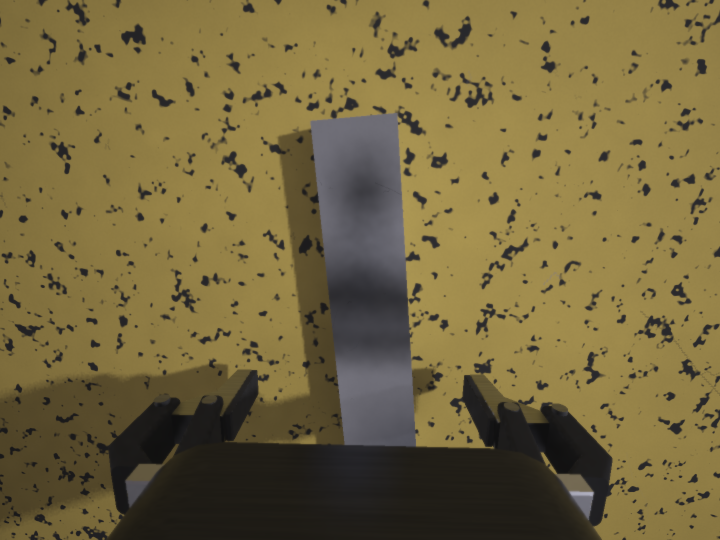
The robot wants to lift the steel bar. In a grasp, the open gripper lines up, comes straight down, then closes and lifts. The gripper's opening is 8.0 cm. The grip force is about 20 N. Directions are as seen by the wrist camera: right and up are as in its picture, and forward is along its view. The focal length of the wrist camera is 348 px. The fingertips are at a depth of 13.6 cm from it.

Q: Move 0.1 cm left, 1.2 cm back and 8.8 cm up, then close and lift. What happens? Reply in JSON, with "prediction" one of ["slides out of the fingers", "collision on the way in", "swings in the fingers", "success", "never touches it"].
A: {"prediction": "swings in the fingers"}
